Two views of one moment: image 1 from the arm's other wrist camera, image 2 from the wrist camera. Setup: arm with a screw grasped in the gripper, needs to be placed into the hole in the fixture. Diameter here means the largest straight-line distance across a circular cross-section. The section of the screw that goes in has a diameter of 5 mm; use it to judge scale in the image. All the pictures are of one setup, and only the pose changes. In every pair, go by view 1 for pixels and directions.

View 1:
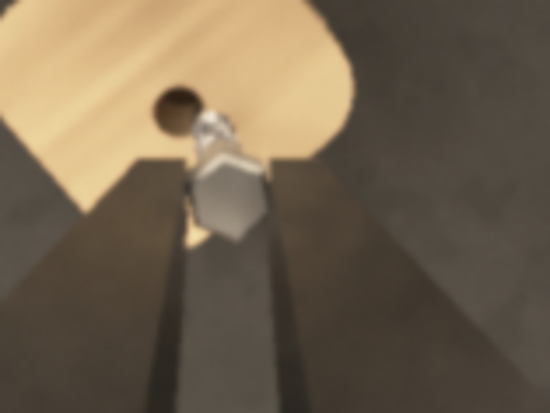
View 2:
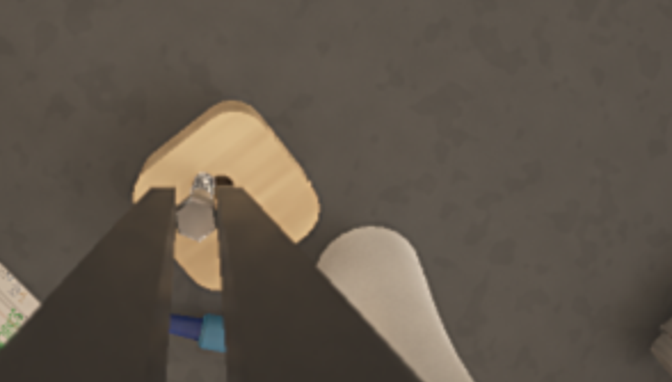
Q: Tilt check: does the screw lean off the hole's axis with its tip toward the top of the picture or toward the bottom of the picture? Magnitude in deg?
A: 0 degrees

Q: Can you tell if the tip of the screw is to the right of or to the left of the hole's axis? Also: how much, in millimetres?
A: 3.9 mm right

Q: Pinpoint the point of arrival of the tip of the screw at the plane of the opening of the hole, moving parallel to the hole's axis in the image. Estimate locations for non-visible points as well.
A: [212, 127]

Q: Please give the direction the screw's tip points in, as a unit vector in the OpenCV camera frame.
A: [-0.07, -0.27, 0.96]

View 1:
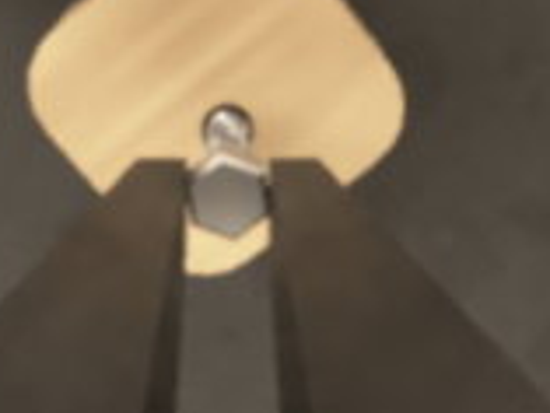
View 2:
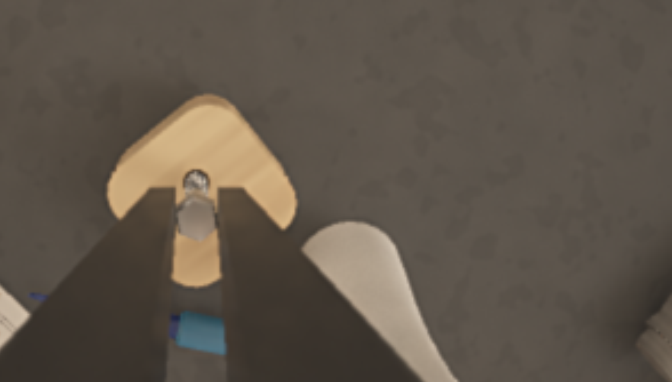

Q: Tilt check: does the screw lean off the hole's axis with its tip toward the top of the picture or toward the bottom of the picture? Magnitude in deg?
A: 0 degrees

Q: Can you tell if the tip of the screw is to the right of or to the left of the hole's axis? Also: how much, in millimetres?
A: 0.0 mm

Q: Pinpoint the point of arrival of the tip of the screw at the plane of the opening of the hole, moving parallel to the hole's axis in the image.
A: [227, 130]

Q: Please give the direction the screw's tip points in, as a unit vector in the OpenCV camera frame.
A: [0.00, -0.27, 0.96]
